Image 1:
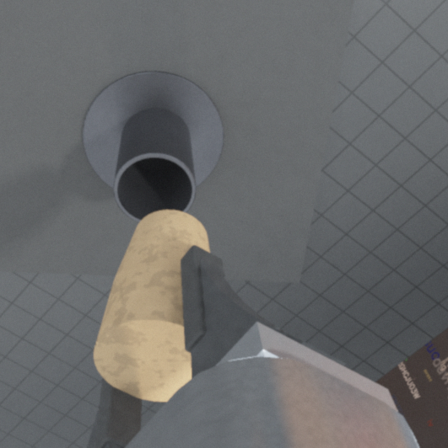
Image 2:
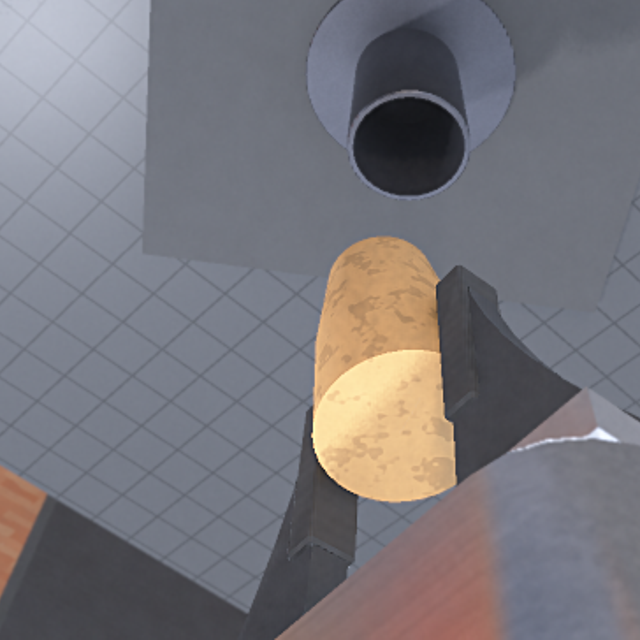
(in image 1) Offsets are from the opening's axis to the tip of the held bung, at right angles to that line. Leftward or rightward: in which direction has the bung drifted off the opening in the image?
Rightward

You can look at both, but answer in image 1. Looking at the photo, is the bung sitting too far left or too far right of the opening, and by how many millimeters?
Too far right, 5.2 mm

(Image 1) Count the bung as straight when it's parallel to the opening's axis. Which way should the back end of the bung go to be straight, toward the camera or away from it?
Toward the camera, by 6°.

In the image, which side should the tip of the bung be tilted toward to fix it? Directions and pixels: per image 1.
Left

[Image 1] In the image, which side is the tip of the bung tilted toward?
Right

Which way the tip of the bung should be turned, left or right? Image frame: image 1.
It should be turned to the left.

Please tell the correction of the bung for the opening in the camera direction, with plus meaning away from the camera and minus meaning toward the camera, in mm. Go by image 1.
+8.8 mm

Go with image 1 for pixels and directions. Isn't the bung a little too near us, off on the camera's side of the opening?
Yes
